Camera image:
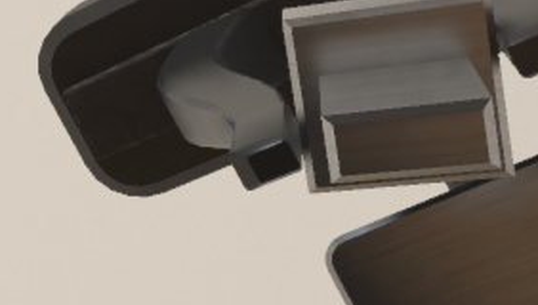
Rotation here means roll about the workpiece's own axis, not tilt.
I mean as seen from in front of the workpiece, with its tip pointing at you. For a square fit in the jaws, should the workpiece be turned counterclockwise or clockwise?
counterclockwise
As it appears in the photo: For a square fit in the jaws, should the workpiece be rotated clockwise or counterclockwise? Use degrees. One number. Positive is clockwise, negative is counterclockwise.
-18
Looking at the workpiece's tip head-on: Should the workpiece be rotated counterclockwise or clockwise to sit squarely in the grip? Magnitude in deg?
18° counterclockwise
